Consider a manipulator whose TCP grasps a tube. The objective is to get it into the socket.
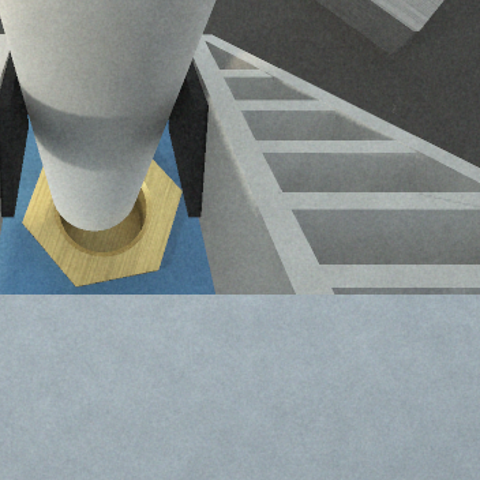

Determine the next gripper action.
Swing the tube's back end 3° toward the top of the picture, pivoting on its tip. Move the tube 2.3 mm right and 1.5 mm toward the bottom of the picture. Then push it straight in.
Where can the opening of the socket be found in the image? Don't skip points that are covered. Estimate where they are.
[102, 206]
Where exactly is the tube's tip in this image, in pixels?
[94, 187]
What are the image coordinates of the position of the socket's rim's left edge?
[58, 206]
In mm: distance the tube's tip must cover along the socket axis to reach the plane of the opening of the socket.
Unclear from nearly end-on: probably 5 to 25 mm. A side view would settle it.
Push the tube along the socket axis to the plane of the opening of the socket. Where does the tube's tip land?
[93, 201]
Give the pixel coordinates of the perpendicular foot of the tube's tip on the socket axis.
[104, 193]
